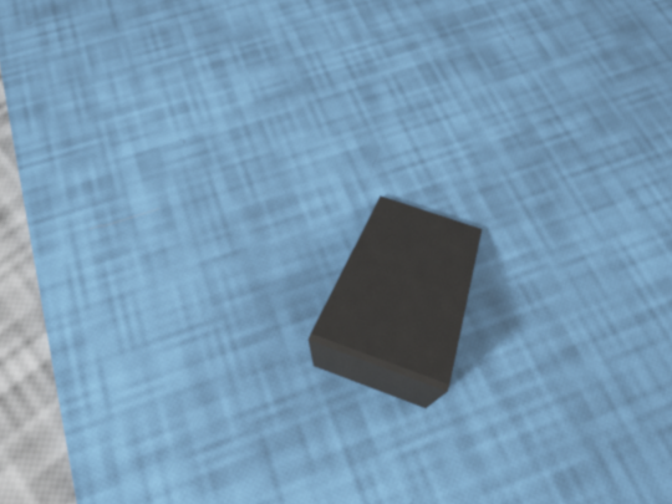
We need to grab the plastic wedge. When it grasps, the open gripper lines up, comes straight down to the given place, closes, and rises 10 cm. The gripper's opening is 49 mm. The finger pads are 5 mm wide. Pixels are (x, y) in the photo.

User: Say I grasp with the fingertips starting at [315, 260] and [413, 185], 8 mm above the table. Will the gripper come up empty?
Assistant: Yes
